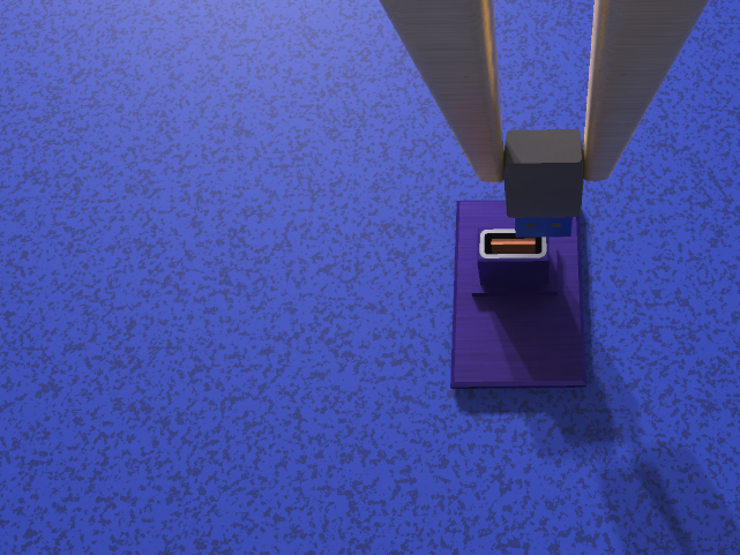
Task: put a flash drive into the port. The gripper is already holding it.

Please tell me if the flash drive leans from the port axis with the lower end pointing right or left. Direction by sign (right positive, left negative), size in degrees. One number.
0
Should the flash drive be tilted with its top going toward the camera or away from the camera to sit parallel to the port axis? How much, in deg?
0 degrees
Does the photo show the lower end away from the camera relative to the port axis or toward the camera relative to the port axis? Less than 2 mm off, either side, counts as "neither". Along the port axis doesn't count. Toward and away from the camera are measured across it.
neither
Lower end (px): [543, 228]
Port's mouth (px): [513, 243]
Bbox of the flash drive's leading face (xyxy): [515, 218, 571, 237]
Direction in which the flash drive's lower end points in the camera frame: [0.01, 0.48, 0.88]
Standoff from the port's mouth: 4 mm
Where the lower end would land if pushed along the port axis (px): [543, 236]
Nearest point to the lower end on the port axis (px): [512, 235]
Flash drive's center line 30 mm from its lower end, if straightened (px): [543, 155]
